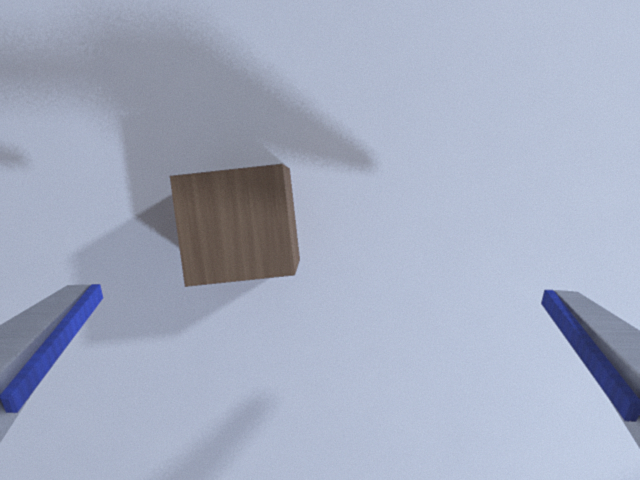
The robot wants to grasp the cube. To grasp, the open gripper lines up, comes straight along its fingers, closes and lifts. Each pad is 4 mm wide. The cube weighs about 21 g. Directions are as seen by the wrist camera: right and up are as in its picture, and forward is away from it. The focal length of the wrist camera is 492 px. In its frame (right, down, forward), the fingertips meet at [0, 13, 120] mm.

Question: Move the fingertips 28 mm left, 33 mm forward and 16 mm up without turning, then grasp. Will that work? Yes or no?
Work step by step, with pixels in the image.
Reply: Open fingertips: [59, 229] and [402, 234]
Their height above the table: 23 mm
Way in: clear.
The fingers overlap it by 11 mm from their tips.
Width at the pads: 33 mm
Once gripped, the pads press on it about 5° from head-on.
Weight: about 21 g
Center of mass: [242, 222]
The pads can hold that.
Answer: Yes

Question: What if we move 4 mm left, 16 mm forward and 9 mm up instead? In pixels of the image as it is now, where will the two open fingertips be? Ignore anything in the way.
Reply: [115, 252] and [502, 257]

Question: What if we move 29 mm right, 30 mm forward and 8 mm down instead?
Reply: [242, 306] and [592, 310]

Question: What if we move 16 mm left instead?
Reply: [35, 290] and [474, 296]

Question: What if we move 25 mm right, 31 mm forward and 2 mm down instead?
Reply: [230, 287] and [579, 291]

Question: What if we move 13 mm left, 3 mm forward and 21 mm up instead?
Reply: [55, 203] and [481, 208]

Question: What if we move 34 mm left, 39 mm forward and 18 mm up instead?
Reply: [50, 221] and [380, 225]
